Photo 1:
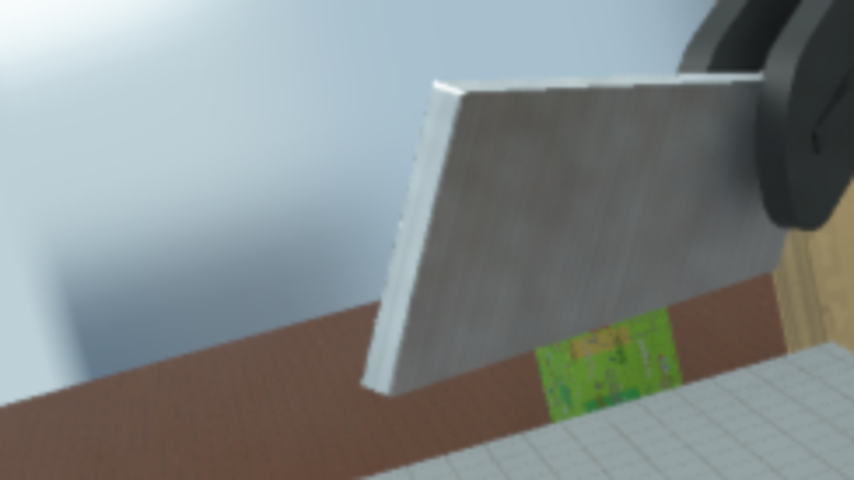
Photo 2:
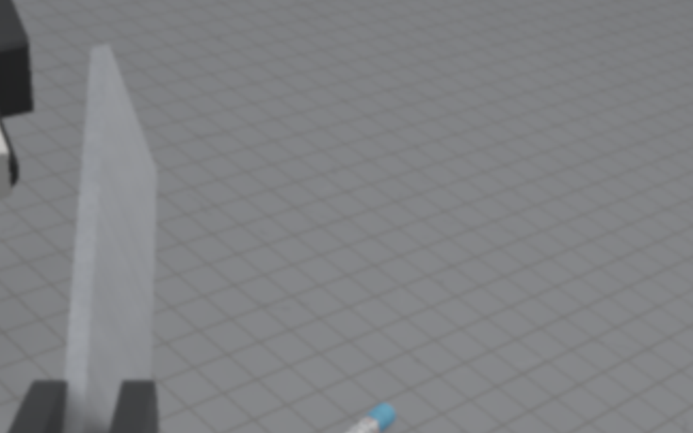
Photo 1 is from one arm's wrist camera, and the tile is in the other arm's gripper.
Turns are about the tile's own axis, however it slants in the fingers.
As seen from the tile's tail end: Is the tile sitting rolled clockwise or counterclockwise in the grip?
Counterclockwise
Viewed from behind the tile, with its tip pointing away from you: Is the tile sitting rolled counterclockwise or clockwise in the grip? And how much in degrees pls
14° counterclockwise
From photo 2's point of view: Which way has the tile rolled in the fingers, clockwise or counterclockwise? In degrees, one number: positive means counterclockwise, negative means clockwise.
14
